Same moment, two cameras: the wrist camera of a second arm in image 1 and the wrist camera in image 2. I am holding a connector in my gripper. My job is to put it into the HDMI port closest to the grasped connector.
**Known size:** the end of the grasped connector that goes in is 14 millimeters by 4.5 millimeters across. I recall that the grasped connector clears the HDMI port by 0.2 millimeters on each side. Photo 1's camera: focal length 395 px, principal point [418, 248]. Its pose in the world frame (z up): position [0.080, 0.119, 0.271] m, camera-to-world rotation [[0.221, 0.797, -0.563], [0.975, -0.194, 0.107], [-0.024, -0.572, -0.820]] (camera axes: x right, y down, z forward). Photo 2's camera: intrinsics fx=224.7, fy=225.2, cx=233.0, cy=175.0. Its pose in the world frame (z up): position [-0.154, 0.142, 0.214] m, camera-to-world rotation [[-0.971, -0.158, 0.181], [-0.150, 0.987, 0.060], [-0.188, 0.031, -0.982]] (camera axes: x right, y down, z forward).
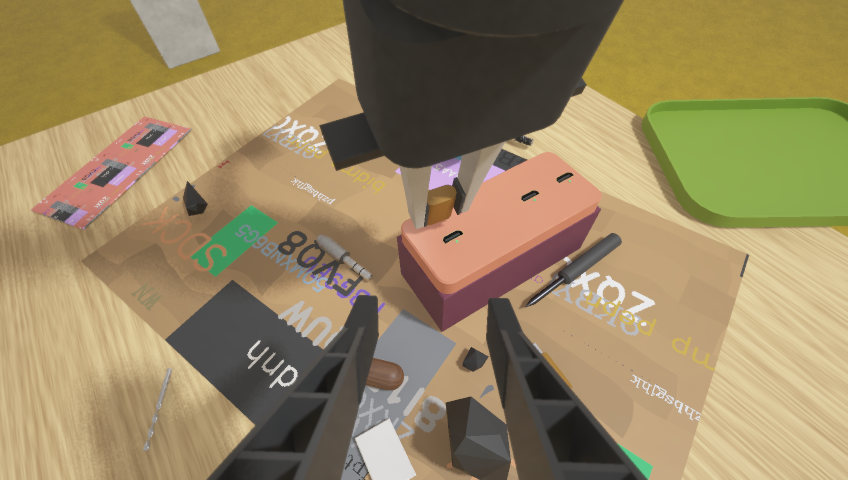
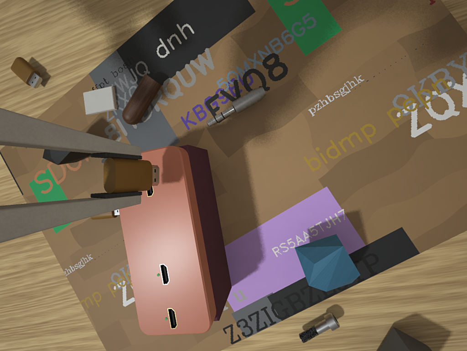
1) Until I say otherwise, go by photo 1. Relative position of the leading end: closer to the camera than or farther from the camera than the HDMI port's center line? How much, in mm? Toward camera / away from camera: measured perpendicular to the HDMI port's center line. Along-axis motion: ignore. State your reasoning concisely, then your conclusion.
Photo 1: leading end at [435, 221], HDMI port at [452, 236]
Photo 2: leading end at [157, 175], HDMI port at [149, 186]
Let g be the gap along the axis, d the offset away from photo 1's camera, and s the offset to the right in photo 1
s ≈ -11.6 mm
In photo 1 it looks 8.3 mm out along the axis: 0.6 g + 0.8 d + 0.03 s = 8.3
In photo 2 it looks -6.1 mm out along the axis: 0.53 g - 0.71 d + 0.47 s = -6.1
Solving: g = 6.6 mm, d = 5.8 mm
Final answer: Farther, 5.8 mm
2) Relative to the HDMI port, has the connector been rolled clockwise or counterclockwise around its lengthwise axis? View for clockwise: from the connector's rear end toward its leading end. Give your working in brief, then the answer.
Across its leading end, its midline runs from [425, 225] to [445, 218]
Matched to the HDMI port, that would run from [425, 227] to [444, 216]
So it's rolled about 10° clockwise
Final answer: Clockwise
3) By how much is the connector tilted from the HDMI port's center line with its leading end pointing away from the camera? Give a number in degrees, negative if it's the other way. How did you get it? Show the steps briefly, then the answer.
Leading end at [435, 221]
30 mm back along its center line: [439, 199]
If it were straight, that would be at [435, 189]
The difference has a component of 8.8 px closer to the camera
At about 1.29 px/mm, that's 8.8 / 1.29 = 6.8 mm
Its rear end leans asin(6.8 / 30) = 13° that way, so its leading end points farther from the camera
Final answer: 13
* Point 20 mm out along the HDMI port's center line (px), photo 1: [453, 216]
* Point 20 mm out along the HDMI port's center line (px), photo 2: [131, 188]
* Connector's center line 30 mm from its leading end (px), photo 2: [118, 175]
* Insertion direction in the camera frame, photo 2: [0.19, -0.03, 0.98]
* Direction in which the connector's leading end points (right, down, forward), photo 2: [0.42, 0.00, 0.91]
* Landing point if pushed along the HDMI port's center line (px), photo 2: [162, 175]
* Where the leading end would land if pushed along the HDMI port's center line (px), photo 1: [434, 228]
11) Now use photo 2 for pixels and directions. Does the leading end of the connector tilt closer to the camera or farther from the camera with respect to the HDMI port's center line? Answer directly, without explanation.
Closer
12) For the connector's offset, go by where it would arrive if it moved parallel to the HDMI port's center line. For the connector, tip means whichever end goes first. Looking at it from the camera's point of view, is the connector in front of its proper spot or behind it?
front
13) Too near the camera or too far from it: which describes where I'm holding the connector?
Too near the camera.
